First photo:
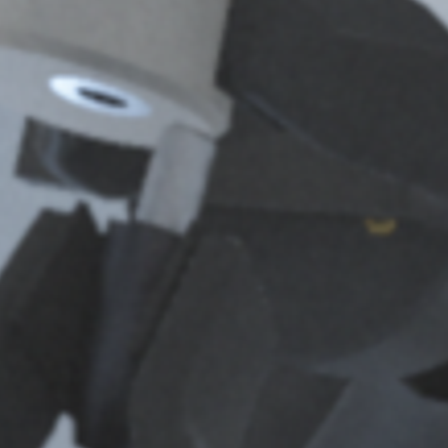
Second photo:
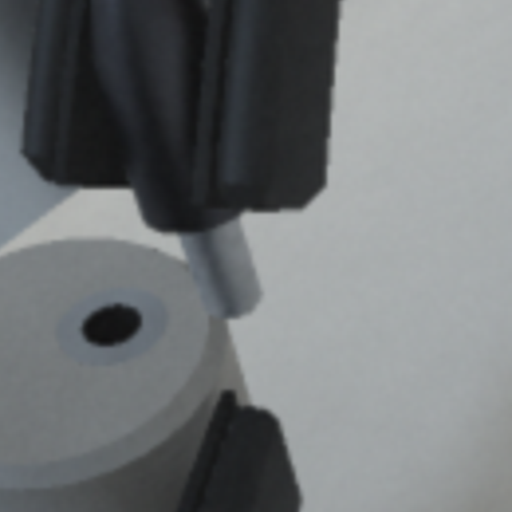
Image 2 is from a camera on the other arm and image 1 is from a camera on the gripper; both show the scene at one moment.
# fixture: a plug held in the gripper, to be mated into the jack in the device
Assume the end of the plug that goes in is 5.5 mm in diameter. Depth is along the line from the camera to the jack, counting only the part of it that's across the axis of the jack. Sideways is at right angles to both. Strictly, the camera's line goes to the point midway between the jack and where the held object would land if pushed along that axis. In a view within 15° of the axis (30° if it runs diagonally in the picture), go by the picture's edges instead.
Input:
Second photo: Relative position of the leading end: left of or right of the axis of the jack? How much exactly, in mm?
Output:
12 mm right
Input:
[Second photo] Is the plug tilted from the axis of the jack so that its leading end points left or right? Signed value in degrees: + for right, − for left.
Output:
3
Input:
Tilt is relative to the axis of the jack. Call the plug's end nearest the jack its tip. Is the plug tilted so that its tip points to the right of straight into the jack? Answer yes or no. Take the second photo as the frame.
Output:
yes
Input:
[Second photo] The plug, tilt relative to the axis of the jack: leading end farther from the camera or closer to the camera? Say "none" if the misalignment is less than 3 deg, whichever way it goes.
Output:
closer
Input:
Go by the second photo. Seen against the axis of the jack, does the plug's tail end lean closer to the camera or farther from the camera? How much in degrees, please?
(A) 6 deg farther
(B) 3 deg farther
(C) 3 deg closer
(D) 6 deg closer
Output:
A
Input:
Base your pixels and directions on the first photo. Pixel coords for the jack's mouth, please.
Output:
(101,97)
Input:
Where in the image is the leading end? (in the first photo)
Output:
(191,130)
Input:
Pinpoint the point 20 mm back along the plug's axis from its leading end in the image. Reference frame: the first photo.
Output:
(137,329)
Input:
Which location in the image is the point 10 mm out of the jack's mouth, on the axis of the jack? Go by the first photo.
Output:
(83,190)
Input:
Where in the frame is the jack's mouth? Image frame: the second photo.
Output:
(111,325)
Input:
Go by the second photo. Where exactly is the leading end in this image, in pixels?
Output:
(235,306)
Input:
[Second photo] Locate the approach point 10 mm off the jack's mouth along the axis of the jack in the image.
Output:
(82,239)
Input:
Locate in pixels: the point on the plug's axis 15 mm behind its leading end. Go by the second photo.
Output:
(187,158)
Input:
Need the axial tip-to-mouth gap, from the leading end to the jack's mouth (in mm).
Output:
3
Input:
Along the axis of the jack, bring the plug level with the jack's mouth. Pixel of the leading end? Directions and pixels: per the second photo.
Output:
(242,331)
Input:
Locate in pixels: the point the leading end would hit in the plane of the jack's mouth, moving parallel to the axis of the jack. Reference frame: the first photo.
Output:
(196,101)
